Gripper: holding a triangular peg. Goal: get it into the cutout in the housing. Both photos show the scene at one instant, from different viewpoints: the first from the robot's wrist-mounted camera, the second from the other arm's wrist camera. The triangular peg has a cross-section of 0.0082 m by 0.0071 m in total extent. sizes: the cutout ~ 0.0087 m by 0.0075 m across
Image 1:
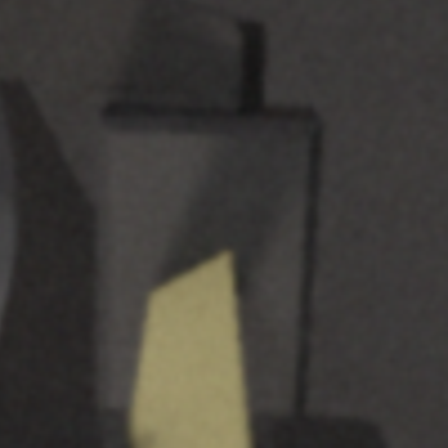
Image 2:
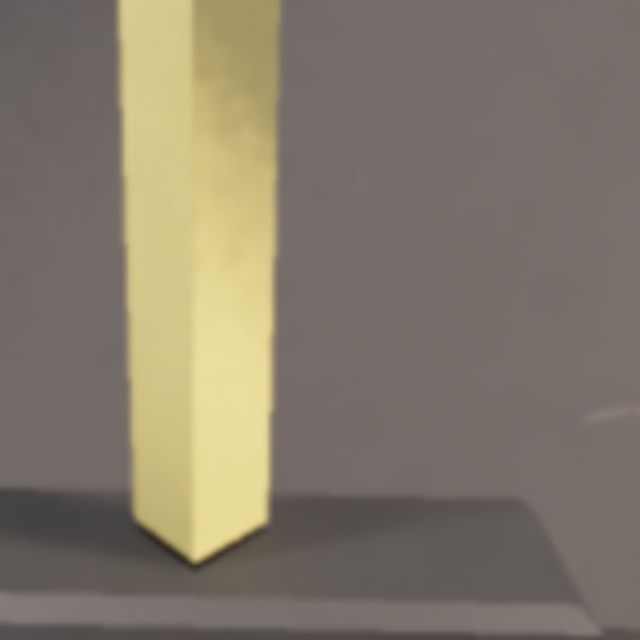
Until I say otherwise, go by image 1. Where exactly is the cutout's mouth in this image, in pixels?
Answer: (202, 293)

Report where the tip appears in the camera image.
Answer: (202, 293)

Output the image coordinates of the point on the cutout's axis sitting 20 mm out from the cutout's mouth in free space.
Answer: (202, 347)

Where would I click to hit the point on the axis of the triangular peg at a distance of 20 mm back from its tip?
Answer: (202, 347)

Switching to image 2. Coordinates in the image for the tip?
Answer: (198, 538)

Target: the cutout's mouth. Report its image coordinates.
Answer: (198, 540)

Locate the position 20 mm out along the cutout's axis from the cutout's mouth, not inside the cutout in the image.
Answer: (197, 183)

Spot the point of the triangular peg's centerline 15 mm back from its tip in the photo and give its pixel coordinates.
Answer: (198, 279)

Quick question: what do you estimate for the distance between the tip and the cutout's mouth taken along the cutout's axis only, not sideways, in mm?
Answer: 0.2 mm

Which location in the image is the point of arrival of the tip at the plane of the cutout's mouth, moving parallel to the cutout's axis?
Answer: (198, 540)

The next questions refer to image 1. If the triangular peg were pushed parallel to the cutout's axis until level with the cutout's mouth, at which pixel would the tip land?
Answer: (202, 293)

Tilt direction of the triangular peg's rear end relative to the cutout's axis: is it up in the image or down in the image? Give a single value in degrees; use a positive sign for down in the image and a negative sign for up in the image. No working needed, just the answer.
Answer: 0
